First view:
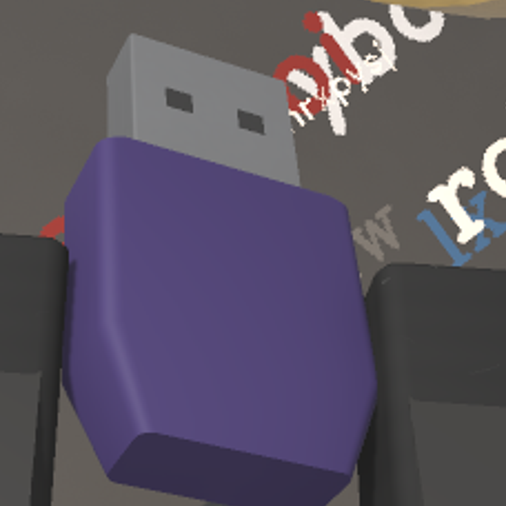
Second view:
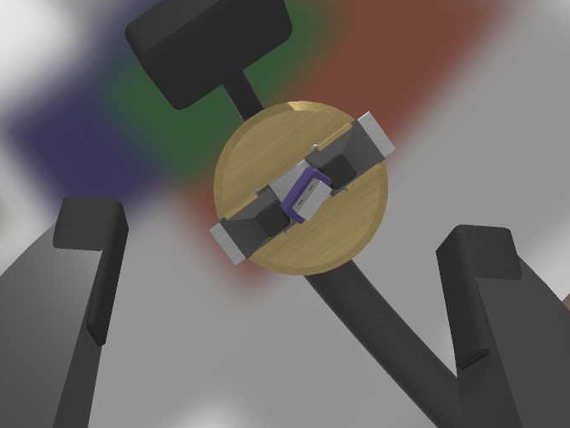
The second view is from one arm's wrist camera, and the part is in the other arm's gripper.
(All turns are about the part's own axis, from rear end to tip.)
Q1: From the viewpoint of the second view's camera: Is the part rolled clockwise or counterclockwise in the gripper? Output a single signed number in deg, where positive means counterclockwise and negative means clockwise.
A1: 18
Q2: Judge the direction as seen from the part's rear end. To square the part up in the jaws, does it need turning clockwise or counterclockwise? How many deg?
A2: counterclockwise, 18 deg
